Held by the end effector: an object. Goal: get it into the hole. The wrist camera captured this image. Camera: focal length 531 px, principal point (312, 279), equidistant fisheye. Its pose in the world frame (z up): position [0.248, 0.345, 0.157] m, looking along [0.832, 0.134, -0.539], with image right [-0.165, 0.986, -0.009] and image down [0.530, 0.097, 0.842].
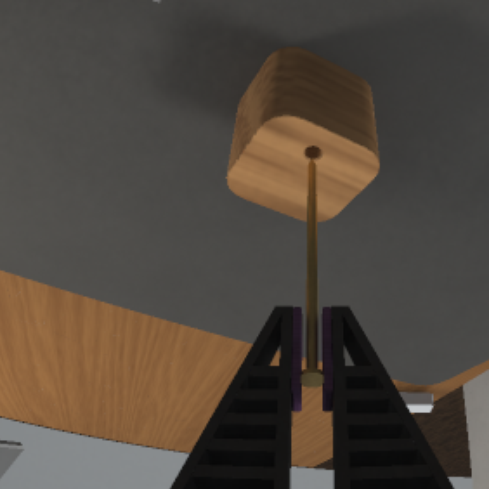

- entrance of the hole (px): (312, 153)
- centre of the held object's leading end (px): (312, 159)
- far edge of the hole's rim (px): (312, 159)
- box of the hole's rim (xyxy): [304, 147, 321, 159]
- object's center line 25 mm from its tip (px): (312, 213)
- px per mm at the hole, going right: 3.2
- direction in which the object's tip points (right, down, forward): [0.00, -0.73, 0.68]
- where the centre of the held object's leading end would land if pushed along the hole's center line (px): (312, 143)
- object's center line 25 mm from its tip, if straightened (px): (311, 225)
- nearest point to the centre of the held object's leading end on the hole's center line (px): (312, 168)
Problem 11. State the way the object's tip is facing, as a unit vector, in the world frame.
[0.18, 0.02, -0.98]
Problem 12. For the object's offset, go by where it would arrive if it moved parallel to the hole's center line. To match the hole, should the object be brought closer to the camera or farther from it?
Farther
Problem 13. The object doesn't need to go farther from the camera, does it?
Yes, it does.
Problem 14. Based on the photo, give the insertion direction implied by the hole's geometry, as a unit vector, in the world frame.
[0.00, 0.00, -1.00]
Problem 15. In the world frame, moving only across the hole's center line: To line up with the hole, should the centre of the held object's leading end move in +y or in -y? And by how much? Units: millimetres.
+y, 0.9 mm
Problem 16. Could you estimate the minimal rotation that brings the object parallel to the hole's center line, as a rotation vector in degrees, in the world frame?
[-1, 10, 0]
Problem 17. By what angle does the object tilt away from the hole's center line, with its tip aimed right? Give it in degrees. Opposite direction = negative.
0
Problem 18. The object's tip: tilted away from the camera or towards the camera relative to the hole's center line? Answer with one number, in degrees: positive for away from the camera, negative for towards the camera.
10
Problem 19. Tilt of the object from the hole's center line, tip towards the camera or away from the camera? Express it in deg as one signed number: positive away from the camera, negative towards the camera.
10
